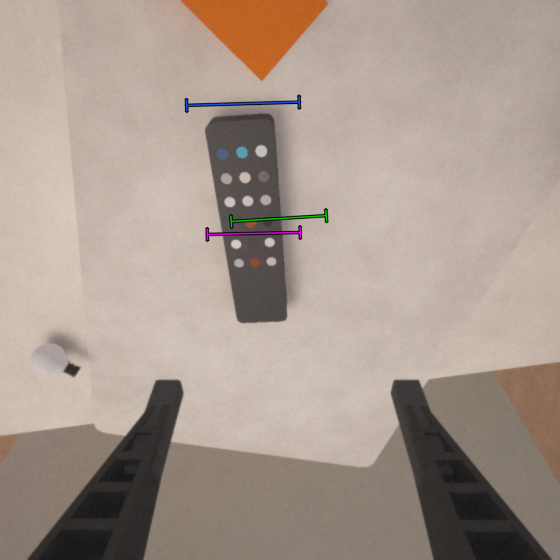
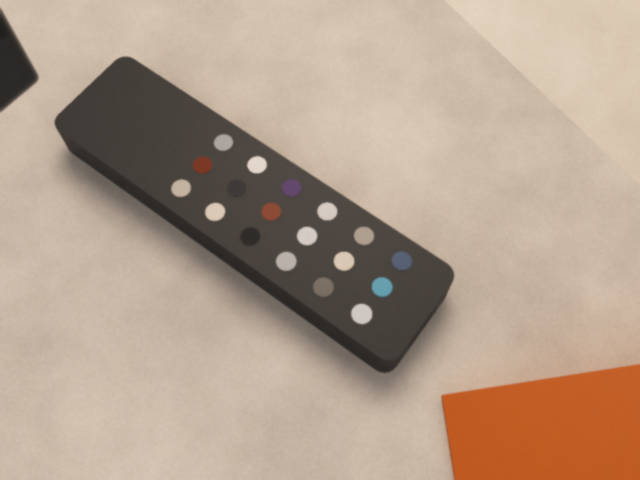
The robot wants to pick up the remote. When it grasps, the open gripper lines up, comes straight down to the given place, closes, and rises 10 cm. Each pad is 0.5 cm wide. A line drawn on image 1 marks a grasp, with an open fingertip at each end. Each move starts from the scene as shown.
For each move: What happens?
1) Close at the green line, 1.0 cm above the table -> A finger hits the remote on the way in.
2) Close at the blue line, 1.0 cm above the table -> The fingers miss it, and close on air.
